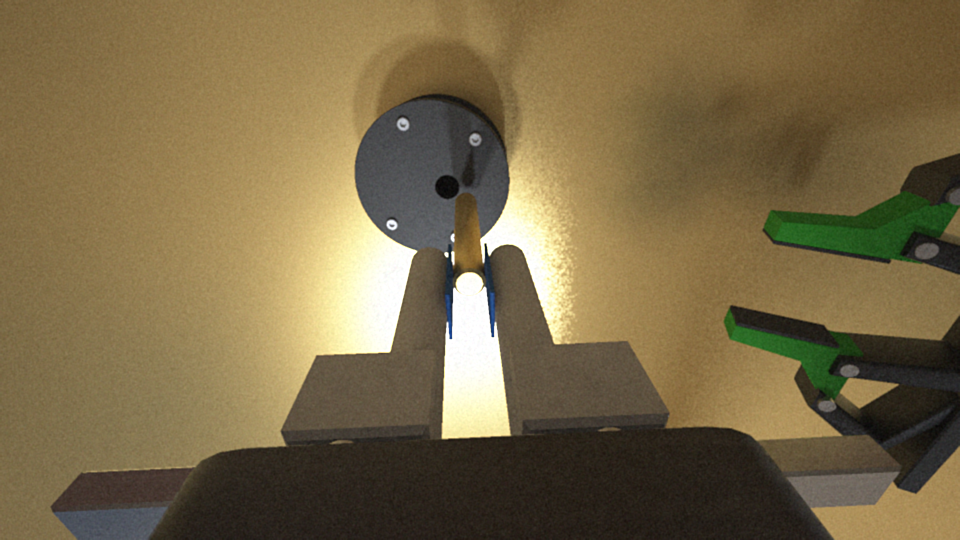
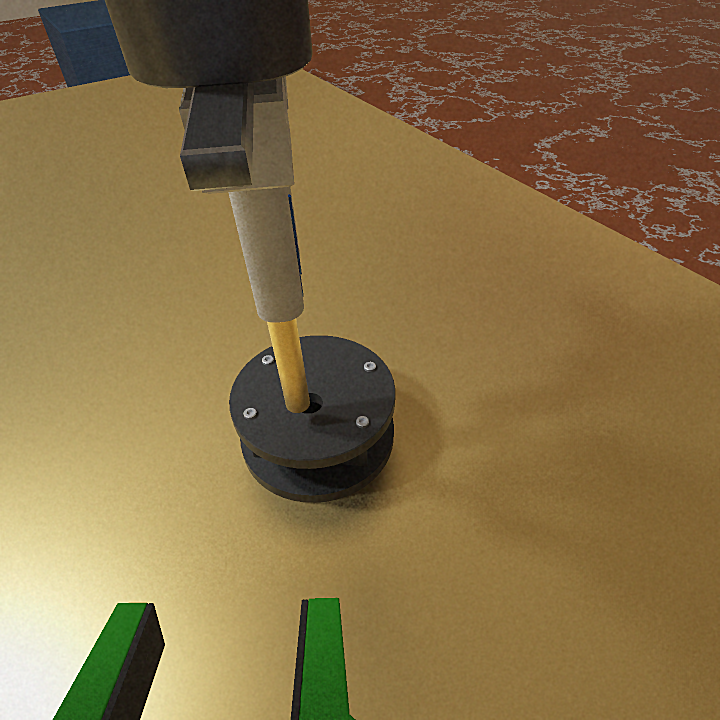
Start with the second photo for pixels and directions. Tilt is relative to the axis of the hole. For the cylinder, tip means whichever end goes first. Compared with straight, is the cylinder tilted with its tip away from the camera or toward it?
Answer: It's tilted with its tip away from the camera.
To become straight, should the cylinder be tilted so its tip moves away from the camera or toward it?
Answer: It should be tilted so its tip moves toward the camera.
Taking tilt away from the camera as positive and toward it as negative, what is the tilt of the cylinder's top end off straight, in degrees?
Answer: -4°
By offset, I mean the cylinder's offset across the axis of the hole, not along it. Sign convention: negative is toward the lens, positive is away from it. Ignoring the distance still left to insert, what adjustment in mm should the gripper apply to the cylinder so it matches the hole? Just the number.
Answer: 8.8
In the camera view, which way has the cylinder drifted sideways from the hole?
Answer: To the left
